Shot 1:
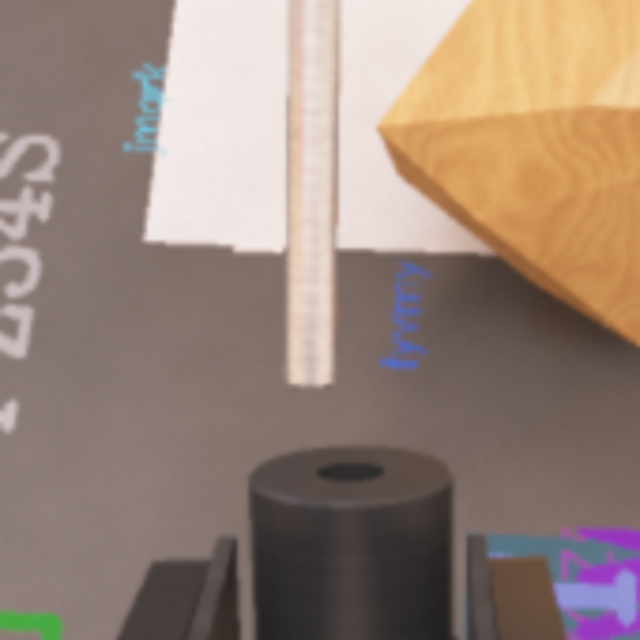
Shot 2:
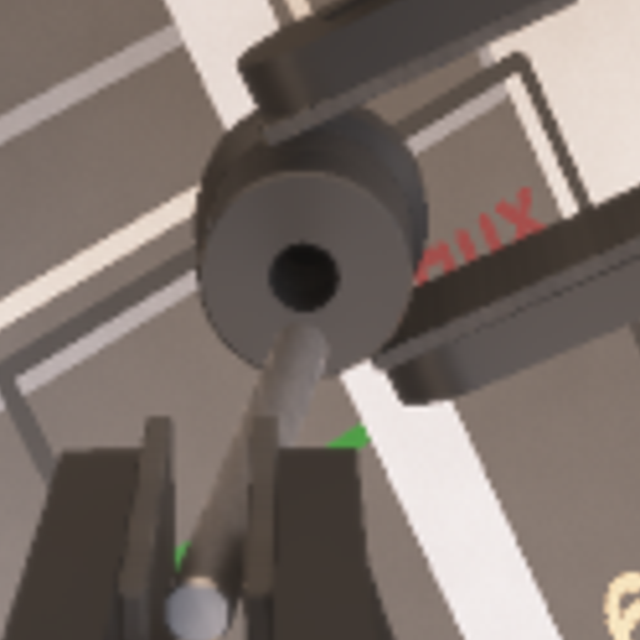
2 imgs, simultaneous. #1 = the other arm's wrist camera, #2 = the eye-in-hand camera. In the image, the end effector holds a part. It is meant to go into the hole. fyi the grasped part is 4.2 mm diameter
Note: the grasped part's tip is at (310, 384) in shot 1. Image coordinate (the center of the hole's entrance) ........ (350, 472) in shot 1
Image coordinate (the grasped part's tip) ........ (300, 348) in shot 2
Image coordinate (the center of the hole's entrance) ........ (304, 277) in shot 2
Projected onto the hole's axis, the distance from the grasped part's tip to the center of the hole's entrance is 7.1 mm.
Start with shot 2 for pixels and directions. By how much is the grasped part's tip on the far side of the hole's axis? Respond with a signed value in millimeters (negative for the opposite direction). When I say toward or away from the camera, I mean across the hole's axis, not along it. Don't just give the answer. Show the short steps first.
Shot 2: leading end at (300, 348), hole at (304, 277)
Shot 1: leading end at (310, 384), hole at (350, 472)
Let g be the gap along the axis, d the offset away from shot 2's camera, and s the offset to the right in shot 2
s ≈ 0.4 mm
In shot 2 it looks 5.3 mm out along the axis: 0.27 g + 0.96 d = 5.3
In shot 1 it looks 7.3 mm out along the axis: 0.96 g + 0.16 d - 0.23 s = 7.3
Solving: g = 7.1 mm, d = 3.5 mm
Answer: +3.5
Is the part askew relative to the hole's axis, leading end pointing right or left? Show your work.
Leading end at (300, 348)
50 mm back along its center line: (201, 602)
If it were straight, that would be at (272, 604)
The difference has a component of 70.6 px left
At about 17.23 px/mm, that's 70.6 / 17.23 = 4.1 mm
Its back end leans asin(4.1 / 50) = 5° that way, so its leading end points right
Answer: Right
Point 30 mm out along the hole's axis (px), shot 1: (341, 97)
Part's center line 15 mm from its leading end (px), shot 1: (312, 198)
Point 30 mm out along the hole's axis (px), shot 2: (290, 398)
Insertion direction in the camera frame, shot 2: [0.03, -0.32, 0.95]
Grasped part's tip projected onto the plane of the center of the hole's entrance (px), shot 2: (303, 321)
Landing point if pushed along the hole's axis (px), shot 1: (312, 467)
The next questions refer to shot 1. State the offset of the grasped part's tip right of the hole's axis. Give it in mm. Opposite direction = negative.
-3.1
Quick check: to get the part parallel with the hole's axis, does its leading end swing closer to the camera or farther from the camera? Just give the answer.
Farther
